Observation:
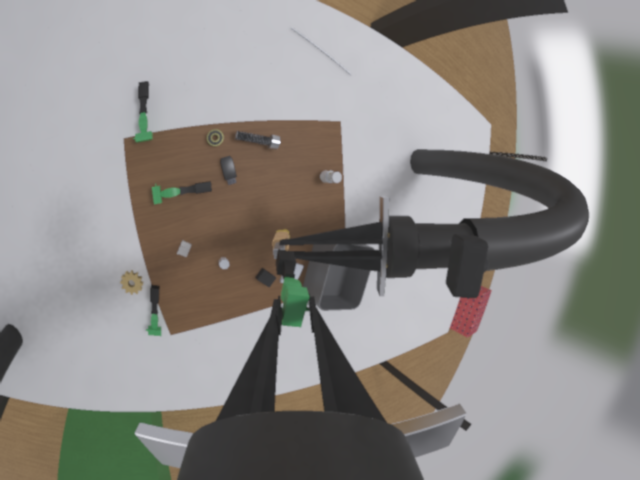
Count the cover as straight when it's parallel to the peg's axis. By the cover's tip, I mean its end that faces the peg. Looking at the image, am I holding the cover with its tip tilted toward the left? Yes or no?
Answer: Yes

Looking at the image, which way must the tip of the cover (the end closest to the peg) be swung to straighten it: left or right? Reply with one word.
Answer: right

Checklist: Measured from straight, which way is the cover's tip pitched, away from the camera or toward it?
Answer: The tip is pitched 4° toward the camera.

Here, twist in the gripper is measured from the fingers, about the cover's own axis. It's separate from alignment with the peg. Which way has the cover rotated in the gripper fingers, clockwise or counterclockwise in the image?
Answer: Clockwise

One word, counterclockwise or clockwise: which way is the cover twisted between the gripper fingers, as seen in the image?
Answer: clockwise

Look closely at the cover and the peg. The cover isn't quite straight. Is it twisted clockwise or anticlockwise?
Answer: clockwise

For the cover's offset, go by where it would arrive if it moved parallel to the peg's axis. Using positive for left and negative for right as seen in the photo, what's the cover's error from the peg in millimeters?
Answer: -7 mm

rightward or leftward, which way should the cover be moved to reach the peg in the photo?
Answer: leftward
